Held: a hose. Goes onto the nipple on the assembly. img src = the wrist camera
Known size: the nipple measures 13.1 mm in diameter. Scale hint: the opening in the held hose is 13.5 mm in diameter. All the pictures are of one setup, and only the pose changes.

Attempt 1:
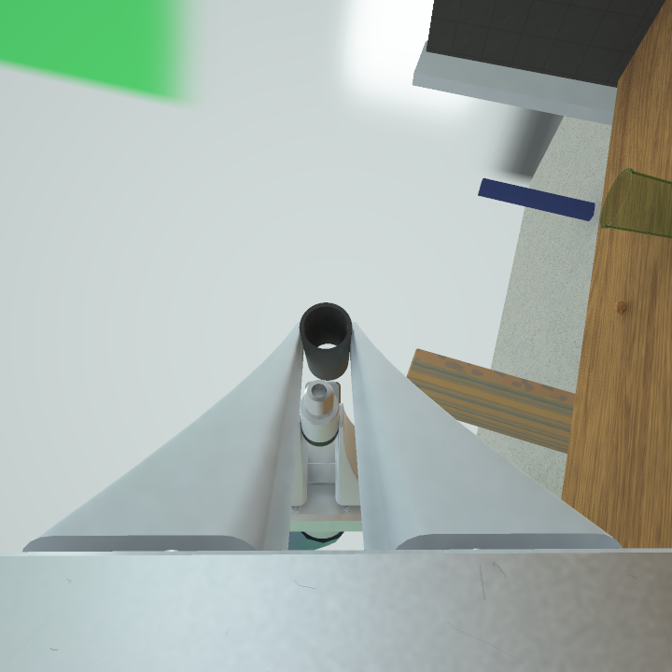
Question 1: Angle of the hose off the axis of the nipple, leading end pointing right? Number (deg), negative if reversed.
1.4
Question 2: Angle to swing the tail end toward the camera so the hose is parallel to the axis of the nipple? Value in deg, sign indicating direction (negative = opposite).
-14.2

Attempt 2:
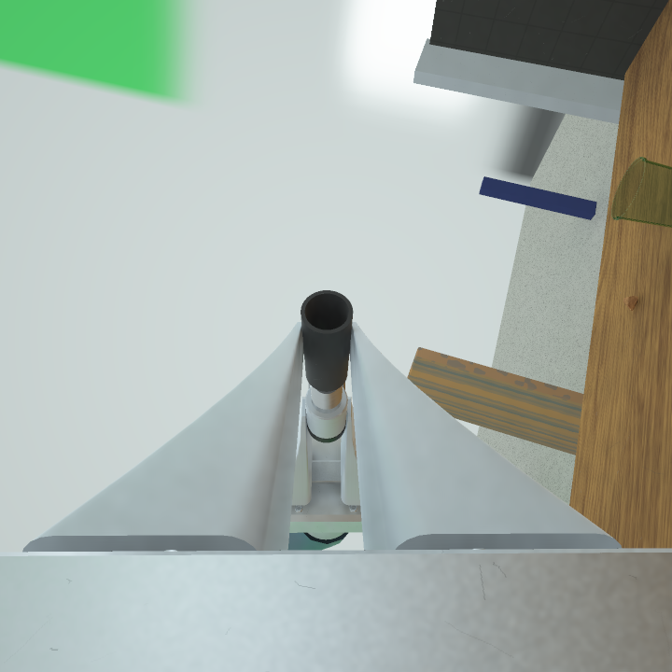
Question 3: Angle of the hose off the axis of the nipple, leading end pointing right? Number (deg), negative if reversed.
0.0
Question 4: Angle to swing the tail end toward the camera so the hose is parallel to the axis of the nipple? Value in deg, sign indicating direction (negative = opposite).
0.0

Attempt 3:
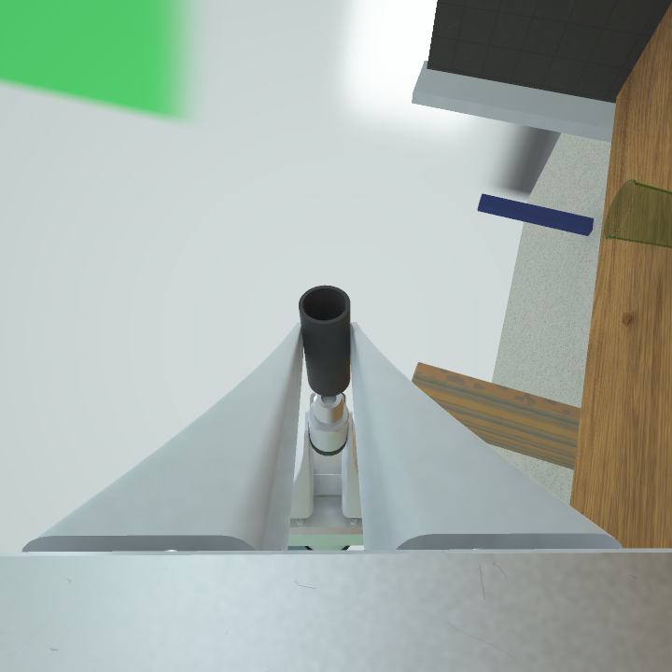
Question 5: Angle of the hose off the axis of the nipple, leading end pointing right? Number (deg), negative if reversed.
2.4
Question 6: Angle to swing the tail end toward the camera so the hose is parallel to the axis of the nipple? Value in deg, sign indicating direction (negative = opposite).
5.5

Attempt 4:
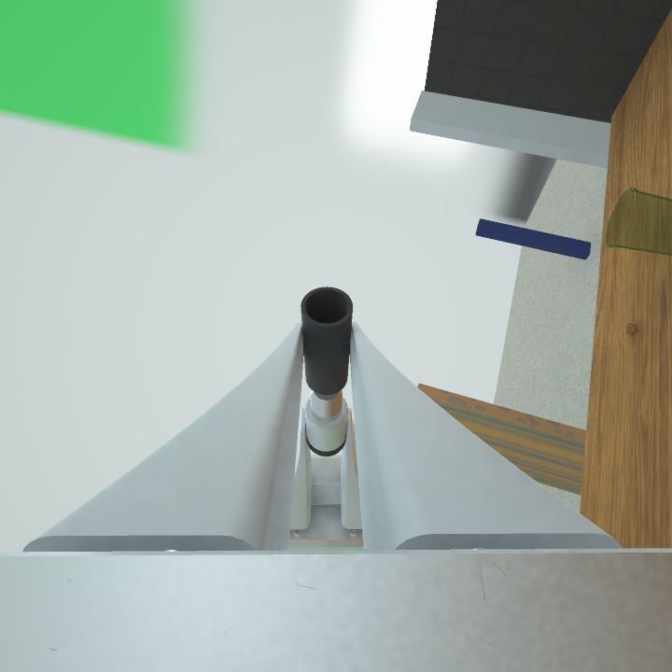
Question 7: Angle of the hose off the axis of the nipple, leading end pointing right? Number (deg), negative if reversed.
0.0
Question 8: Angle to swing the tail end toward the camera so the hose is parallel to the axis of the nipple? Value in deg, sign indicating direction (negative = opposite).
0.0

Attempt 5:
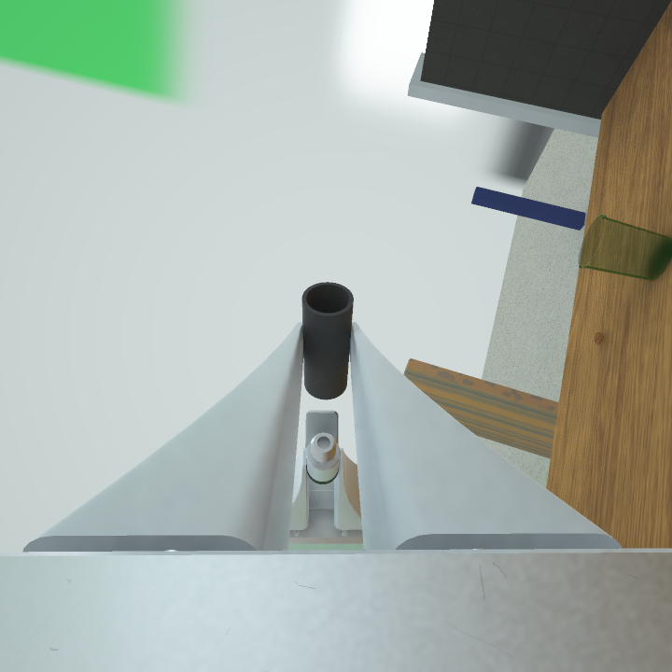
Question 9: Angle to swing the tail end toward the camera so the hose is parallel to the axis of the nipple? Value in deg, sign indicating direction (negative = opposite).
13.2

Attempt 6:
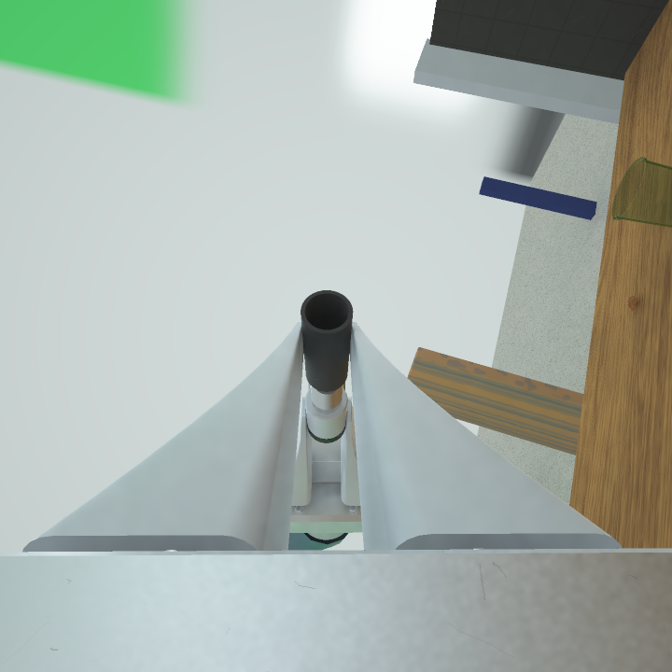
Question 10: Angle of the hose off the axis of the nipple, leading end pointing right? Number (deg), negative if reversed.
0.0
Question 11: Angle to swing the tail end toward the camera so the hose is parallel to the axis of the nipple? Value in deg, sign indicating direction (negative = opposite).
0.1
